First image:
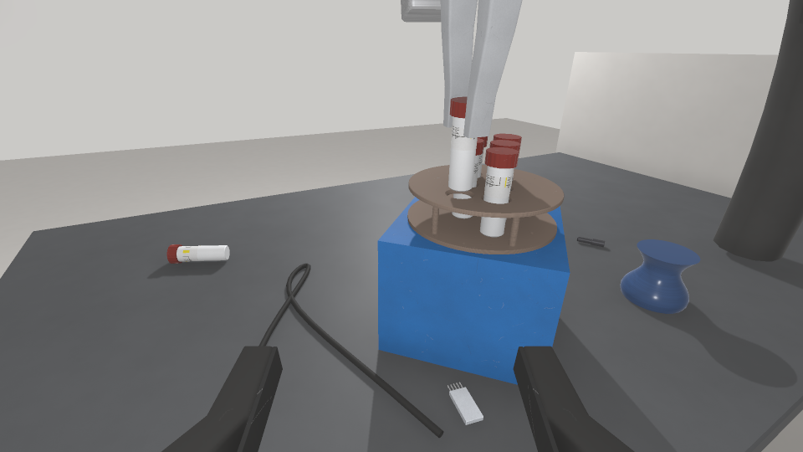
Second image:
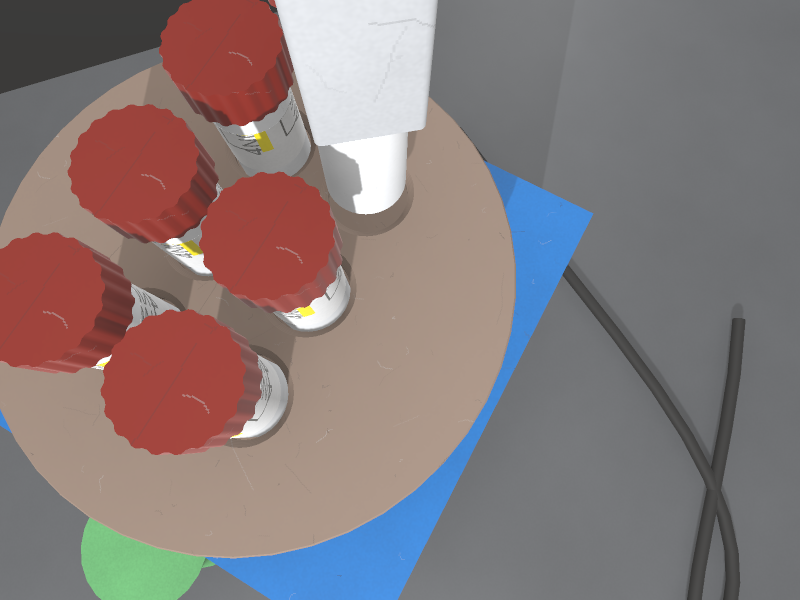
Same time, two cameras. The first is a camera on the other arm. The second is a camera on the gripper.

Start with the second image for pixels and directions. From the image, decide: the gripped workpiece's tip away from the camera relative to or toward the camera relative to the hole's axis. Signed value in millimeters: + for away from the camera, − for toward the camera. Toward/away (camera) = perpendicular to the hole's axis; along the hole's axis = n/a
+0.3

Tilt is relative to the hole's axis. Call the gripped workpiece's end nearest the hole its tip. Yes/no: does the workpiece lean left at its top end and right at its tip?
no

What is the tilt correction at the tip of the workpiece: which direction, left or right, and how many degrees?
Right, 3°

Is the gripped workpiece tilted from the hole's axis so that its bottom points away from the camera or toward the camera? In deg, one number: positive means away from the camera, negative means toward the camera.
-4

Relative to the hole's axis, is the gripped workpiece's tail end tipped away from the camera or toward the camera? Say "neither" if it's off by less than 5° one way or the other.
neither
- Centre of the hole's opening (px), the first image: (459, 193)
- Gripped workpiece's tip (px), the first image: (460, 187)
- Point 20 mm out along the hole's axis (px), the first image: (461, 168)
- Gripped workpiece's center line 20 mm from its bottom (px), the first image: (462, 162)
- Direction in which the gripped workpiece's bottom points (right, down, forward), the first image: [0.00, 0.87, 0.49]
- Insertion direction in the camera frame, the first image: [-0.02, 0.91, 0.42]
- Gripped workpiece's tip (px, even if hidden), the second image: (366, 180)
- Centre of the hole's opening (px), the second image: (367, 192)
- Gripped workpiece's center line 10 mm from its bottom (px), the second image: (364, 156)
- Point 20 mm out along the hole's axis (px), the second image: (359, 149)
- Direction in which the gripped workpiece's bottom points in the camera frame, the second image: [-0.01, 0.30, 0.95]
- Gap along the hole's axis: 5.4 mm
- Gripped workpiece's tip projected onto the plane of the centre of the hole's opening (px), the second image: (368, 190)
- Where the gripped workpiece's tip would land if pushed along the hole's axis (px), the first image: (459, 194)
